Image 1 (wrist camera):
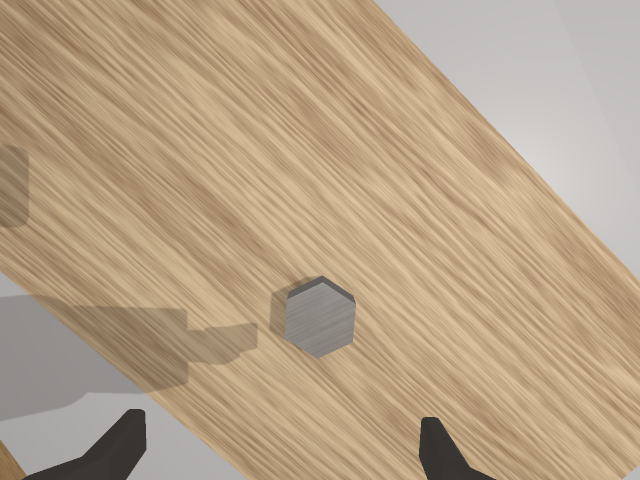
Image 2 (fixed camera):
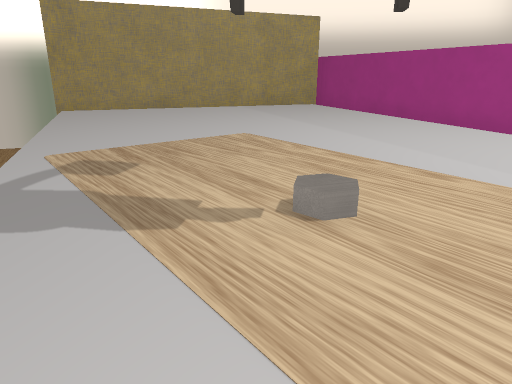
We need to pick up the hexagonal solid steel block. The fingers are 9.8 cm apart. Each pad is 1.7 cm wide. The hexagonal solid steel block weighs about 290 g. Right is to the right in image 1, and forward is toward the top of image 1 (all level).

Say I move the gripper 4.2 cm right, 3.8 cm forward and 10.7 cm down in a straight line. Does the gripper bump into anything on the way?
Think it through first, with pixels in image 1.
Path of the gripper's tip: (283, 434) to (364, 268)
Height above the table: 13.5 cm to 2.8 cm
Nothing is in the way.
Answer: No.
